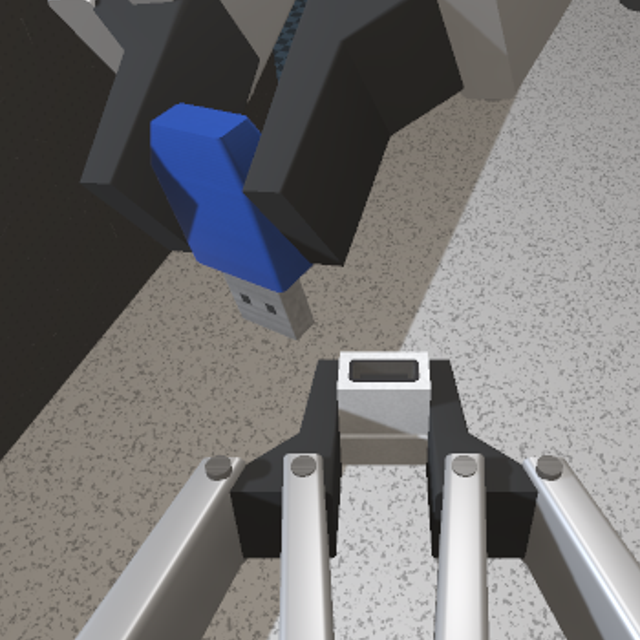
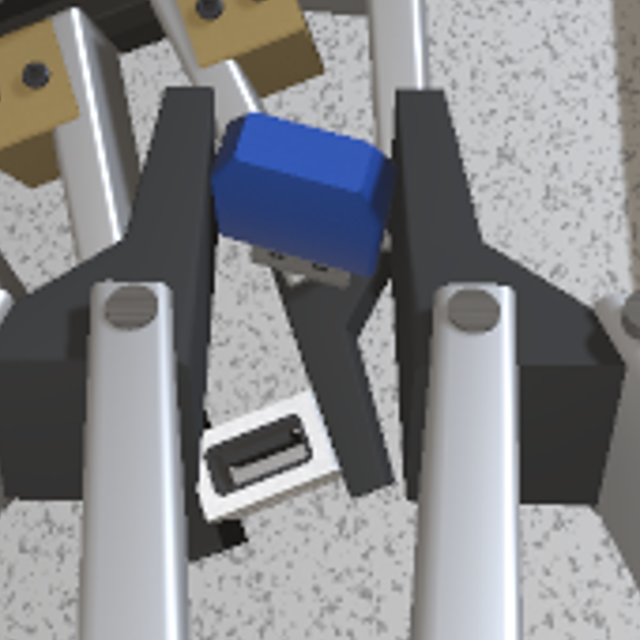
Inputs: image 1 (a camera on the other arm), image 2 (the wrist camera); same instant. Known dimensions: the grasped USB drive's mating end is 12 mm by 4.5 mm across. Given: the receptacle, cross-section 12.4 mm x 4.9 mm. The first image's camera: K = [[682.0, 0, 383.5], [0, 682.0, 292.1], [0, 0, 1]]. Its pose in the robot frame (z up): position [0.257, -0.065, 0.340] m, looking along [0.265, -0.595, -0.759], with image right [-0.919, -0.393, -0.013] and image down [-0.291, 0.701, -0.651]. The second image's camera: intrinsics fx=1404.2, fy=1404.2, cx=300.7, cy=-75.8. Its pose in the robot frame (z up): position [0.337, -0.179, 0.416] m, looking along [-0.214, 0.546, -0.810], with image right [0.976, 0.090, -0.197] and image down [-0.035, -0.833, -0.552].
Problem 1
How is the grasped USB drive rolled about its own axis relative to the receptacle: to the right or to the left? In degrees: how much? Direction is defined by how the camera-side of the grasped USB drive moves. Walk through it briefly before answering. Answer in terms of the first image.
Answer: Across its tip, its midline runs from (269, 330) to (287, 311)
Matched to the receptacle, that would run from (277, 330) to (280, 310)
So it's rolled about 35° to the left
Answer: left, 35 degrees

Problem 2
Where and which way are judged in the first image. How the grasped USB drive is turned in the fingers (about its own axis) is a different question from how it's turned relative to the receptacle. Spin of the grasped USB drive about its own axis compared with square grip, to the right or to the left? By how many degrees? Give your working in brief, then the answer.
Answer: Across its tip, its midline runs from (269, 330) to (287, 311)
Square in the fingers, that would run from (272, 331) to (284, 310)
So it's rolled about 15° to the left
Answer: left, 15 degrees

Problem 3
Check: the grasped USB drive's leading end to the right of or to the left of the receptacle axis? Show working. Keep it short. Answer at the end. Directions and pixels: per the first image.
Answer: Tip at (278, 320), receptacle at (383, 370)
Gap along the axis ≈ 26.8 mm
Pushed straight in, it lands at (292, 434)
Its miss has a component of 94.8 px to the left
Scale that way ≈ 5.24 px/mm
Offset = 94.8 / 5.24 = 18.1 mm
Answer: left

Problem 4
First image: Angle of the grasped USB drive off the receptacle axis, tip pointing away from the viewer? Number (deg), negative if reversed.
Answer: +4

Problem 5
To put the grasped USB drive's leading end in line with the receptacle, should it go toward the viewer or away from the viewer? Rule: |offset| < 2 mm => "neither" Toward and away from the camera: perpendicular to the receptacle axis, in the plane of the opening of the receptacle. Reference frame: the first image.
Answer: away
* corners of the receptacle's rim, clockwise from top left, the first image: (353, 361), (414, 361), (415, 378), (352, 378)
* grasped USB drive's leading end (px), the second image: (303, 258)
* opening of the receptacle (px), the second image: (258, 454)
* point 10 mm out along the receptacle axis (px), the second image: (244, 452)
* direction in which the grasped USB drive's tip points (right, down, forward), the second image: [0.00, 0.51, 0.86]
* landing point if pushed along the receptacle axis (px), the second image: (330, 289)
